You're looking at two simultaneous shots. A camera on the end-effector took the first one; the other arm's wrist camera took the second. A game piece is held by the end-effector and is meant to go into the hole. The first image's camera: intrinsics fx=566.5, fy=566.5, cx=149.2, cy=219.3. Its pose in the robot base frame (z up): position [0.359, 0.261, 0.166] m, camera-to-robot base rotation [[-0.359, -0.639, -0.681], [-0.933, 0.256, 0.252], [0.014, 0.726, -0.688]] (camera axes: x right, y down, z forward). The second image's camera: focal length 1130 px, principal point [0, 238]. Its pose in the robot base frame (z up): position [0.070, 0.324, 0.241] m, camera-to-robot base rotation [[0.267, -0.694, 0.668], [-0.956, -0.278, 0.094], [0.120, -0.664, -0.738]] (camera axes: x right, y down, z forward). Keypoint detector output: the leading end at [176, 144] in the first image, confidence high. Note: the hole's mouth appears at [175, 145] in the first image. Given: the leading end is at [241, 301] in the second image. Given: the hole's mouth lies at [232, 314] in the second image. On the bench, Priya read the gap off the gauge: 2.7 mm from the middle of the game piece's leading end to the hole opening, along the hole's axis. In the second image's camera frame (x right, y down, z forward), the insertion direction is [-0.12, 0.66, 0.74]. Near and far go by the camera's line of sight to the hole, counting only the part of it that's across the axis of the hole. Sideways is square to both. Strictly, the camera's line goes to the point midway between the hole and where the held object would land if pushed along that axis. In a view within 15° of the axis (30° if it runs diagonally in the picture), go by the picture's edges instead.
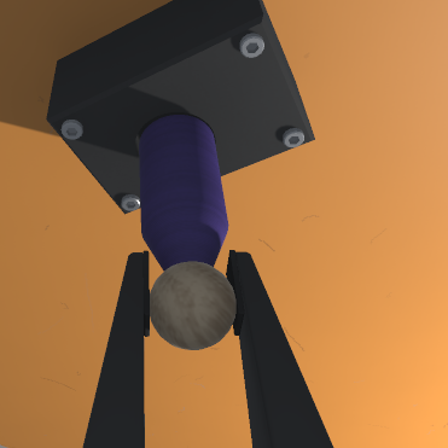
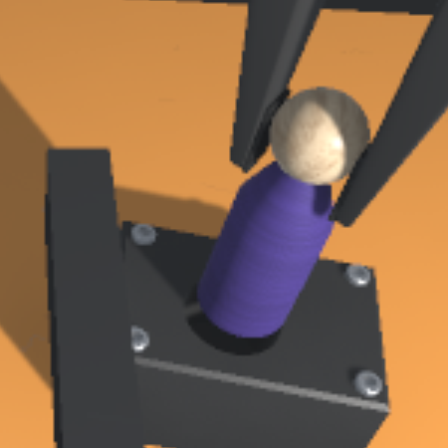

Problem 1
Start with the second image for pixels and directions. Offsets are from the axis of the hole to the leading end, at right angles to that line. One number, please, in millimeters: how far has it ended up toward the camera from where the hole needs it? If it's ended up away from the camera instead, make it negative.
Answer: -2.6 mm
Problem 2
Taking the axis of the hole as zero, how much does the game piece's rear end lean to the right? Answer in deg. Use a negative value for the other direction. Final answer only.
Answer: 1
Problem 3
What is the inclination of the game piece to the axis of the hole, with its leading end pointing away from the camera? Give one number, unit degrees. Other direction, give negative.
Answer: 1
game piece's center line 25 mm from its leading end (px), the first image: [182, 205]
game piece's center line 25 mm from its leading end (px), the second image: [273, 234]
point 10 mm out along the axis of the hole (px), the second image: [244, 288]
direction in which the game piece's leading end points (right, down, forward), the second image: [-0.12, 0.65, 0.75]
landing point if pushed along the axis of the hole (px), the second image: [238, 308]
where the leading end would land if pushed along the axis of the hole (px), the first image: [176, 138]
